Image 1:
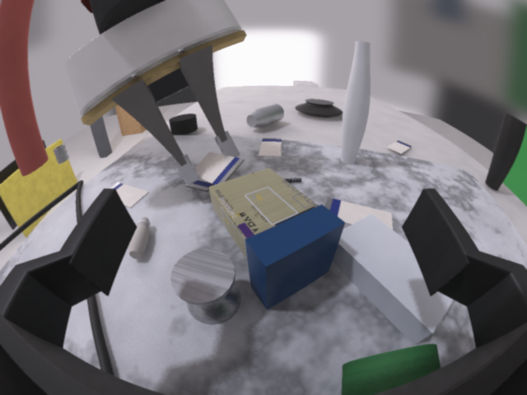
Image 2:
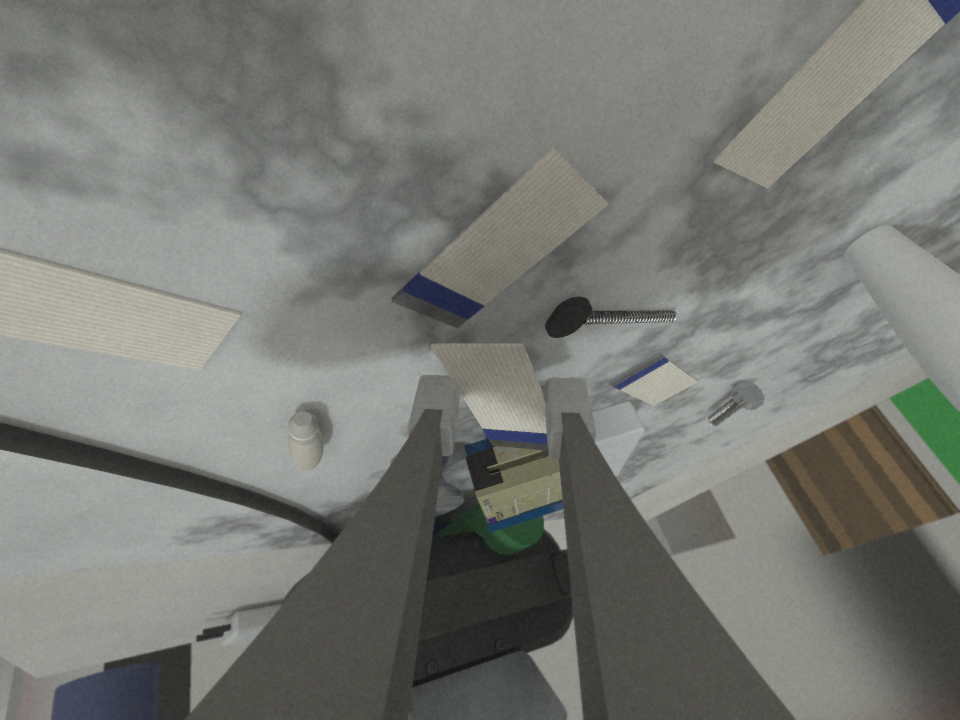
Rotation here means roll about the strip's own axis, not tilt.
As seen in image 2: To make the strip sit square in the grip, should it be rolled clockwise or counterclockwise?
counterclockwise
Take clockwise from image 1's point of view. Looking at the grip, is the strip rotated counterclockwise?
yes
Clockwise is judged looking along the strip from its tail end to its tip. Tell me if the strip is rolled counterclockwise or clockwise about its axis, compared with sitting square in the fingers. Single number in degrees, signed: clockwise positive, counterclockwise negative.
13
